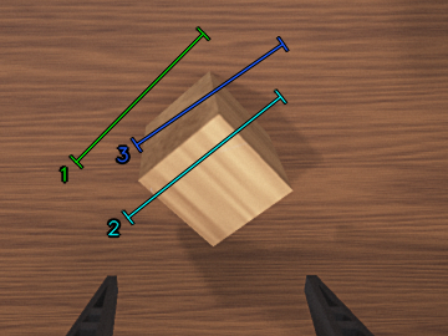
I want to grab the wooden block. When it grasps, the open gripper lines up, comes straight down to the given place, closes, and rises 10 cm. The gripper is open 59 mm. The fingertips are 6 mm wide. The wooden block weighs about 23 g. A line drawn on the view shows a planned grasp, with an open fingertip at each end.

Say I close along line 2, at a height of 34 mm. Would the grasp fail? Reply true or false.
false
